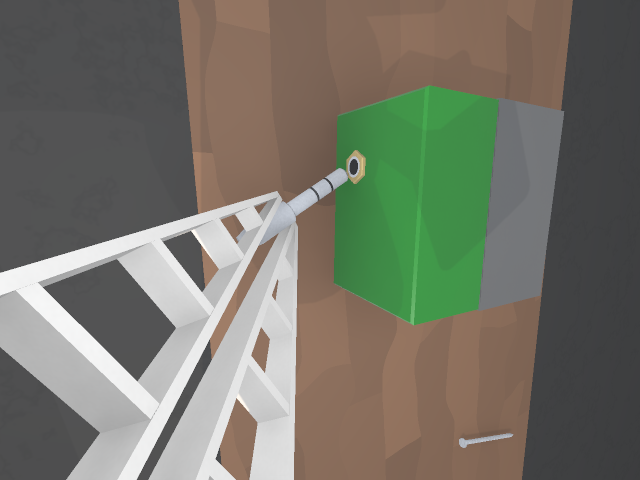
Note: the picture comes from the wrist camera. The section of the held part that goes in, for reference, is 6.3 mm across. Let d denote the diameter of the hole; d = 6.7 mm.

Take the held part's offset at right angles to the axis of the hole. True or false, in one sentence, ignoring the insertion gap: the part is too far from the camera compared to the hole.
True, it is too far from the camera.

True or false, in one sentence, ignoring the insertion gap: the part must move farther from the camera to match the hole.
False, it must not move farther from the camera.
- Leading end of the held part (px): (344, 173)
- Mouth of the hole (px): (353, 167)
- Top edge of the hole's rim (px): (354, 158)
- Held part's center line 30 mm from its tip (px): (288, 211)
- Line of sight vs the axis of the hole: 56°
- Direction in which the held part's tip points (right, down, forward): [0.77, -0.57, 0.30]
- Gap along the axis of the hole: 3 mm
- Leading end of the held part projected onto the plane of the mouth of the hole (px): (349, 173)
